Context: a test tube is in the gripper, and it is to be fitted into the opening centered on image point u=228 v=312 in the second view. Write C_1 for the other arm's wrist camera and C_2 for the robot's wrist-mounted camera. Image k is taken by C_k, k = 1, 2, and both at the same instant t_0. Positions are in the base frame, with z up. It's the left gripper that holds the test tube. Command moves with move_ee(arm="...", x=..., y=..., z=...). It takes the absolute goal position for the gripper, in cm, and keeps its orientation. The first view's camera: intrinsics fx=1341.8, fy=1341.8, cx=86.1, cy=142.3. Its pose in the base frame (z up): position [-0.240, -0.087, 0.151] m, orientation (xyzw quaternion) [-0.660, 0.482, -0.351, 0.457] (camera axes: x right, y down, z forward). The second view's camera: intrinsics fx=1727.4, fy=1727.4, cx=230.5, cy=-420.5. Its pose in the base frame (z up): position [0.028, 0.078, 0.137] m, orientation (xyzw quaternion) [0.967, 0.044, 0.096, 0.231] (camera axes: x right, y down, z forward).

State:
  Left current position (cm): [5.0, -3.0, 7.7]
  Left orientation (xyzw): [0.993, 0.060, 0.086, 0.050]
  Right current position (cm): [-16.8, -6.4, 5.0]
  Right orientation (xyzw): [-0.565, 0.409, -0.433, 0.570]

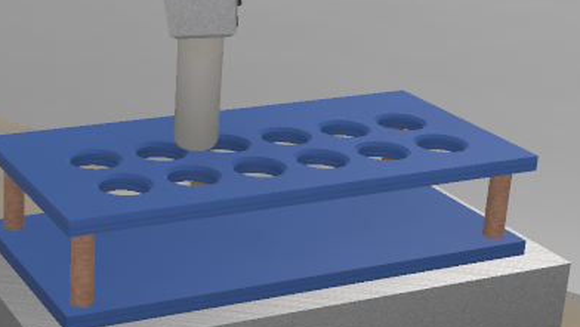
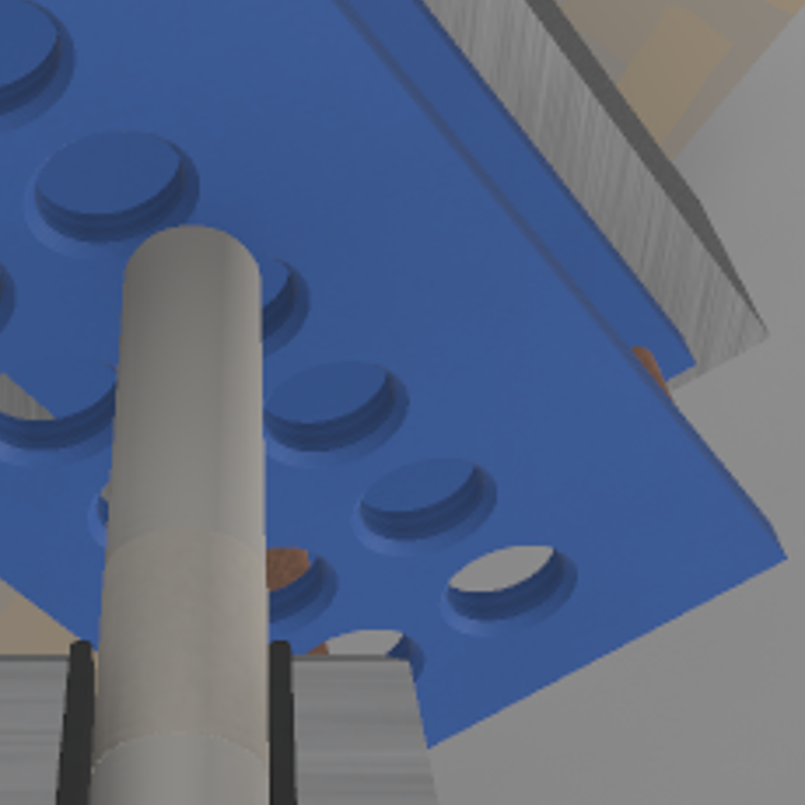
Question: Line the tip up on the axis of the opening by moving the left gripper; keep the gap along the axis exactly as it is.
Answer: move_ee(arm="left", x=5.4, y=-3.6, z=7.7)
